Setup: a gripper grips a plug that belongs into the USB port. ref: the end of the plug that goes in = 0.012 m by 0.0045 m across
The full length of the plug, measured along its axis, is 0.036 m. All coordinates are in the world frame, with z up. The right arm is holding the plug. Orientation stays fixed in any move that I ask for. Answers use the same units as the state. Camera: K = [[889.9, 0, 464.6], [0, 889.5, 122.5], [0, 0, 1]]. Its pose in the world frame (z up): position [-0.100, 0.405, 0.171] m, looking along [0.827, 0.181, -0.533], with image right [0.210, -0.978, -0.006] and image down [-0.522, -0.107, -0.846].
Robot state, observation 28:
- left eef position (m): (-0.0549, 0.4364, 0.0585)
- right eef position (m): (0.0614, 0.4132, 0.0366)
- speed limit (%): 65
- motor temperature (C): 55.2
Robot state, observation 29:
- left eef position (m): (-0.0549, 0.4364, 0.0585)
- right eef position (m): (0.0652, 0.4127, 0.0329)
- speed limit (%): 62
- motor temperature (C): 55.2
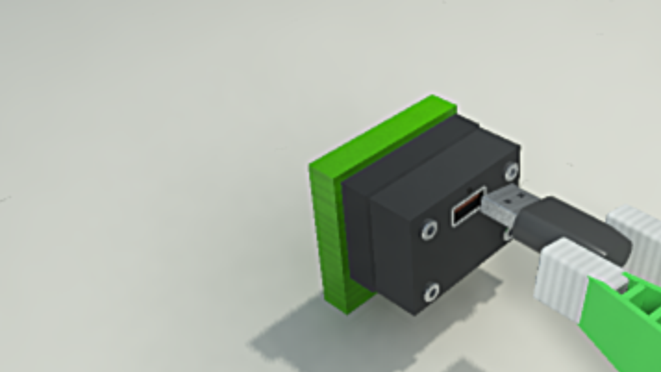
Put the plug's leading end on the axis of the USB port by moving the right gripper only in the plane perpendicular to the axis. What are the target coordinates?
(0.0653, 0.4126, 0.0252)
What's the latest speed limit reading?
62%
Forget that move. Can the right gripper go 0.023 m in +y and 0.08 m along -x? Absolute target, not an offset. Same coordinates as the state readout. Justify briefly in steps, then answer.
Now at (0.0652, 0.4127, 0.0329)
Move by (-0.0800, 0.0230, 0.0000)
x: 0.0652 - 0.0800 = -0.0148
y: 0.4127 + 0.0230 = 0.4357
z: 0.0329 + 0.0000 = 0.0329
=> (-0.0148, 0.4357, 0.0329)
